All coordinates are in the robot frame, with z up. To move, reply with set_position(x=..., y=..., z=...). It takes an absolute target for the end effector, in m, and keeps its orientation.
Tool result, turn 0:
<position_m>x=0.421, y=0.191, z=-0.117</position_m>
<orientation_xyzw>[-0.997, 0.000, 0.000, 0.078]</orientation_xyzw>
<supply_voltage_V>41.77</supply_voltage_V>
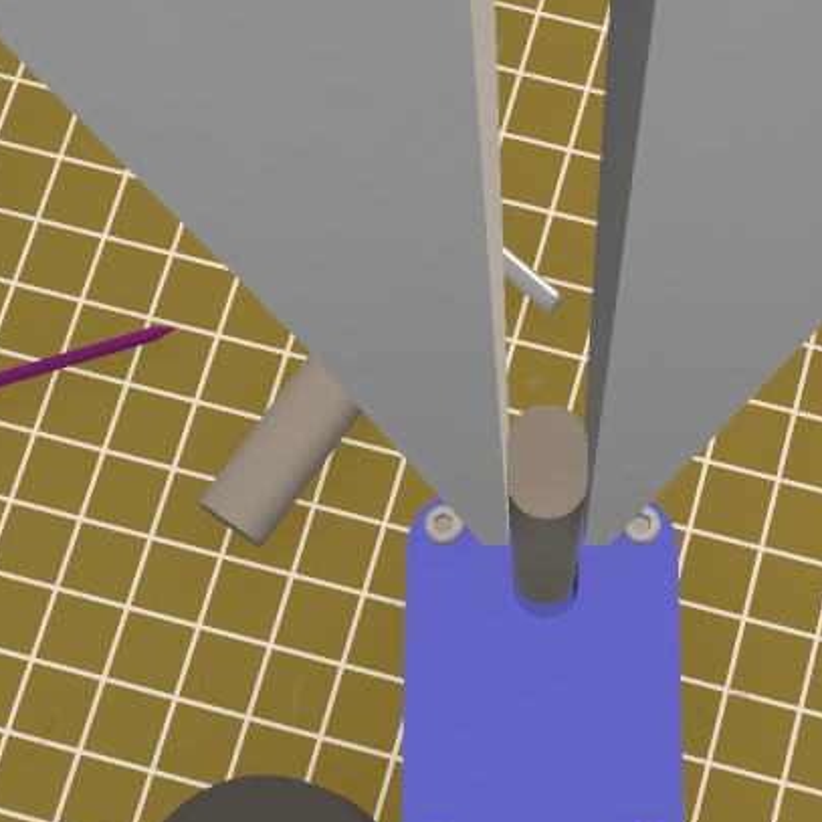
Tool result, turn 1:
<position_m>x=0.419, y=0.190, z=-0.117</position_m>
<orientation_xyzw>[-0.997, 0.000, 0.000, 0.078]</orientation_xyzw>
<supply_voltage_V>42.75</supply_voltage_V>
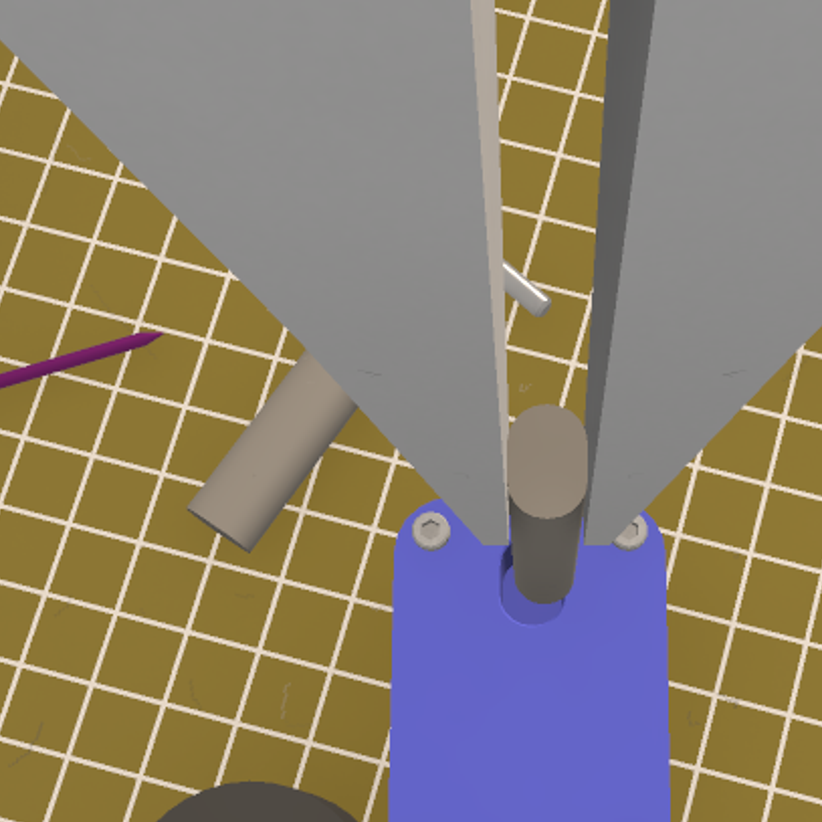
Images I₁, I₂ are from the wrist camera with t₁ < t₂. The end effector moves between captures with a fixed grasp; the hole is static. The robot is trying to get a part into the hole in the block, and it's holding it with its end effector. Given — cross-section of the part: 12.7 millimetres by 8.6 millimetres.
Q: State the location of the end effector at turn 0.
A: x=0.421, y=0.191, z=-0.117

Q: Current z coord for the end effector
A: -0.117 m

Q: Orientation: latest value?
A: [-0.997, 0.000, 0.000, 0.078]
